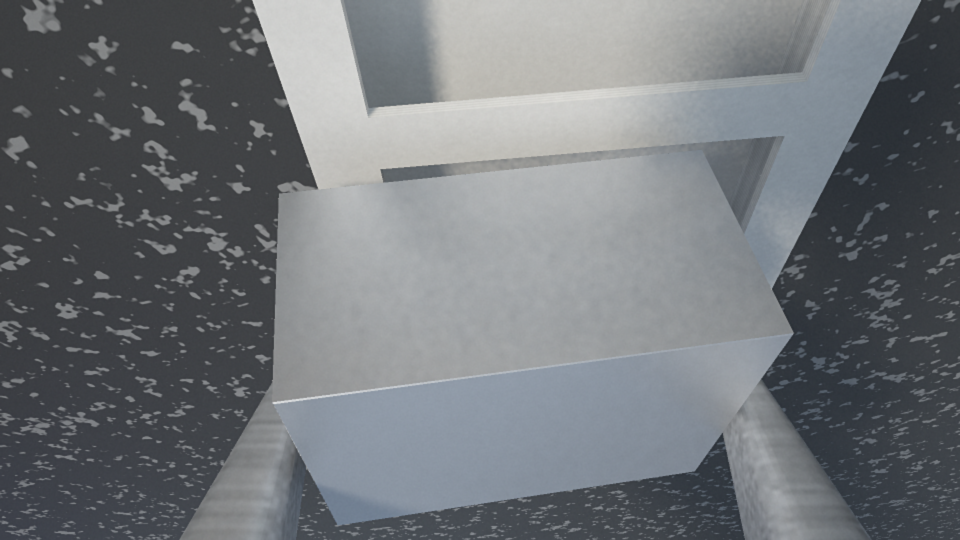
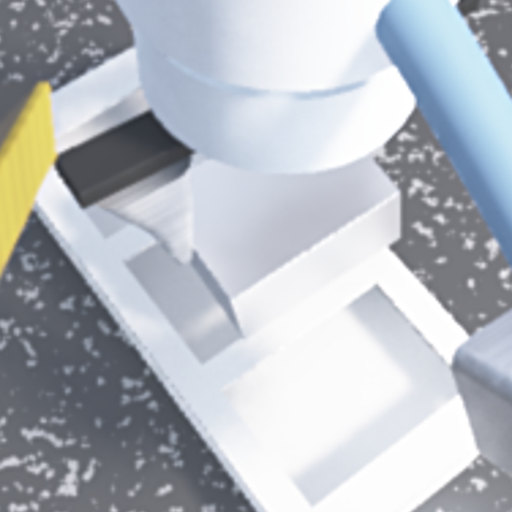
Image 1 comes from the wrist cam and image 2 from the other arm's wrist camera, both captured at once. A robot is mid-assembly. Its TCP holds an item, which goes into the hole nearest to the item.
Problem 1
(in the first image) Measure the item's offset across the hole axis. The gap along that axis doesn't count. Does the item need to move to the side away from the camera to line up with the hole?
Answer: Yes

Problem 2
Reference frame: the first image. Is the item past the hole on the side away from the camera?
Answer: No

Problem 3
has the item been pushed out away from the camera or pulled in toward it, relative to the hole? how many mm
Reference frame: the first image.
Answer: pulled in toward the camera, 5.6 mm

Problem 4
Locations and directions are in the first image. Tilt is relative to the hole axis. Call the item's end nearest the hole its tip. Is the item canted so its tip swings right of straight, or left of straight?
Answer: Left

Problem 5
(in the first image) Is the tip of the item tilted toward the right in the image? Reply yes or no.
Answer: no

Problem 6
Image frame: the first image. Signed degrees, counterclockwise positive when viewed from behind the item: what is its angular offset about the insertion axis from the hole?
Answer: -3

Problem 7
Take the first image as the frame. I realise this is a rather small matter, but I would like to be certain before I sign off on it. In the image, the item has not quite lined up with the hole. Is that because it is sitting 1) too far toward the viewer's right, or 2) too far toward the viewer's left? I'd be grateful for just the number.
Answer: 2

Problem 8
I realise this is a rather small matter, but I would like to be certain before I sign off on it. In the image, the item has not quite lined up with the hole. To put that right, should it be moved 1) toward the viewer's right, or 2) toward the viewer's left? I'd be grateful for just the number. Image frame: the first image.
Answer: 1
